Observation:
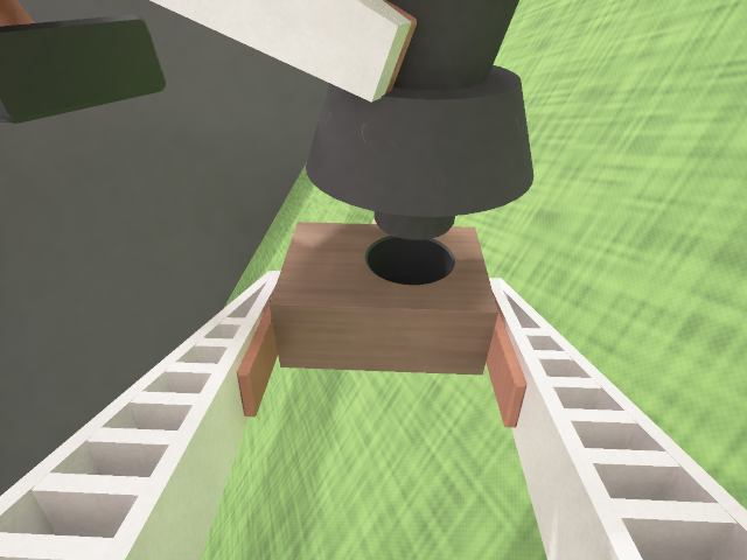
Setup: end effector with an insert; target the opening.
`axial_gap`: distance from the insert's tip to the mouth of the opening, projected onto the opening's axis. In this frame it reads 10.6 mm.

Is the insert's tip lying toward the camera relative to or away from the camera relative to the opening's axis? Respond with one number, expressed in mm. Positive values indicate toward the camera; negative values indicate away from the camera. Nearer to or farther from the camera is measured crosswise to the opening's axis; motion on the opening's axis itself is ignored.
0.6

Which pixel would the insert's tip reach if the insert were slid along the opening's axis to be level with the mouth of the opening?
x=410, y=258

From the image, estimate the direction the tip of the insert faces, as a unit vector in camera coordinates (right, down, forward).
[-0.01, 0.79, 0.61]

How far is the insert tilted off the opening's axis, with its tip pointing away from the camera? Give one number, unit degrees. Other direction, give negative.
-1

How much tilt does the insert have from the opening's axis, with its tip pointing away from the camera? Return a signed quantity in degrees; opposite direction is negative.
-1

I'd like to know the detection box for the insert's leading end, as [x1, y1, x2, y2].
[375, 202, 452, 239]

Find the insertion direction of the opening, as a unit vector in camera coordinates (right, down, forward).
[-0.01, 0.78, 0.63]

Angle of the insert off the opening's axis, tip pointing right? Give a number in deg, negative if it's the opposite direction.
0

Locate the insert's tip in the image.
x=413, y=220

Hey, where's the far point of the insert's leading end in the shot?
x=415, y=203

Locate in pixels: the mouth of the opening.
x=409, y=257

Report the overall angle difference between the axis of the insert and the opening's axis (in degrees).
1°
